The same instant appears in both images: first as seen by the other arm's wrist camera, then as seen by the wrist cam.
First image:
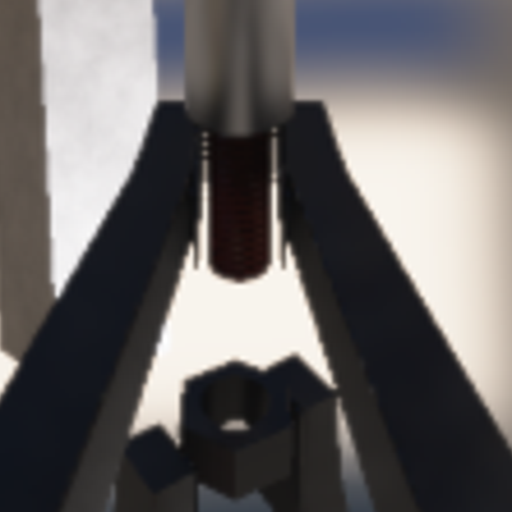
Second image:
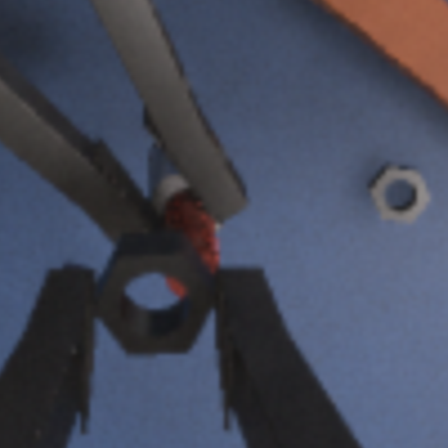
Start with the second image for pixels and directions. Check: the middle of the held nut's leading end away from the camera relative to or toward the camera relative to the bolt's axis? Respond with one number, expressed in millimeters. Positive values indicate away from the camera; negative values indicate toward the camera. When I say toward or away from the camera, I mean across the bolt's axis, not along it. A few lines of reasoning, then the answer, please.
The second image: leading end at (155, 278), bolt at (192, 275)
The first image: leading end at (235, 400), bolt at (239, 263)
Let g be the gap along the axis, d the offset away from the second image's camera, and s the offset to the right in the second image
s ≈ -7.3 mm
In the second image it looks 0.0 mm out along the axis: 0.49 g + 0.87 d + 0.03 s = 0.0
In the first image it looks 22.6 mm out along the axis: 0.8 g - 0.51 d - 0.32 s = 22.6
Solving: g = 18.8 mm, d = -10.3 mm
So: -10.3
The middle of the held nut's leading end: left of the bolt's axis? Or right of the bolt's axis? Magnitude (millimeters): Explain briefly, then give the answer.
Leading end at (155, 278), bolt at (192, 275)
Gap along the axis ≈ 18.8 mm
Pushed straight on, it lands at (155, 232)
Its miss has a component of 35.5 px left
Scale that way ≈ 4.86 px/mm
Offset = 35.5 / 4.86 = 7.3 mm
So: 7.3 mm left
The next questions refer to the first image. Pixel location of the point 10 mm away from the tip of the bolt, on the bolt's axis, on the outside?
(239, 309)
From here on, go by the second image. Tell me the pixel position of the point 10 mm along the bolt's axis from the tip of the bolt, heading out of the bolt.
(194, 300)
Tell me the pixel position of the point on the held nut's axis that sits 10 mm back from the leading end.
(154, 305)
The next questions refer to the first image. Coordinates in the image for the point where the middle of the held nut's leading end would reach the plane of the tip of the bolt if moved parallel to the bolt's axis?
(235, 310)
